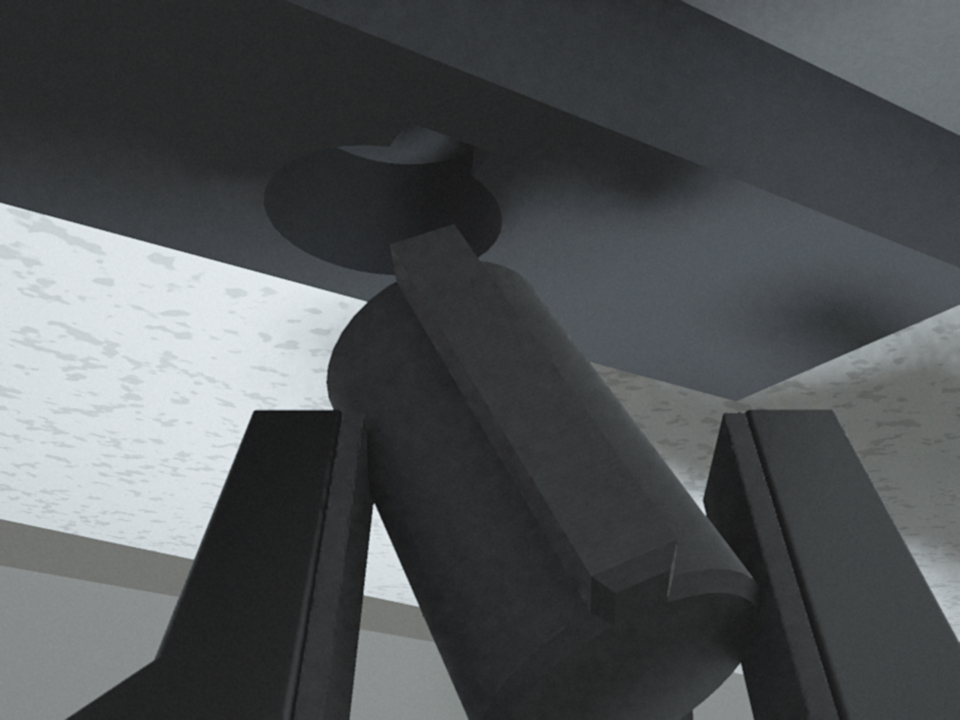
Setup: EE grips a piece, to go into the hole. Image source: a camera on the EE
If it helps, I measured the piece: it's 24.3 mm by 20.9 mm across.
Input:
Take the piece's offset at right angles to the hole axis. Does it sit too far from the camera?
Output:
No.
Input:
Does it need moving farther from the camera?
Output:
Yes.
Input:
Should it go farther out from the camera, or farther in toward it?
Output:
Farther out from the camera, 3.9 mm.
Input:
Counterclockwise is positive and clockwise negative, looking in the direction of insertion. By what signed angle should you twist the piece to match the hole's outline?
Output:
-28°
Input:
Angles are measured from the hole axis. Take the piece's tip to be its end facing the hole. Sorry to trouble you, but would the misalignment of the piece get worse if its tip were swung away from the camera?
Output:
Yes
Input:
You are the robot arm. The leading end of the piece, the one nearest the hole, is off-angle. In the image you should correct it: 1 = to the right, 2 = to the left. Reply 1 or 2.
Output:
1
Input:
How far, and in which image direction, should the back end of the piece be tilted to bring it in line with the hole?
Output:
23° to the left
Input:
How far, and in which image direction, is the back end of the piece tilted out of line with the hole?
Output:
23° to the right
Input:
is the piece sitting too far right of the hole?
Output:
yes
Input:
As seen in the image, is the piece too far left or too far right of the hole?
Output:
Too far right
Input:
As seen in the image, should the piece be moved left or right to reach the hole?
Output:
Left
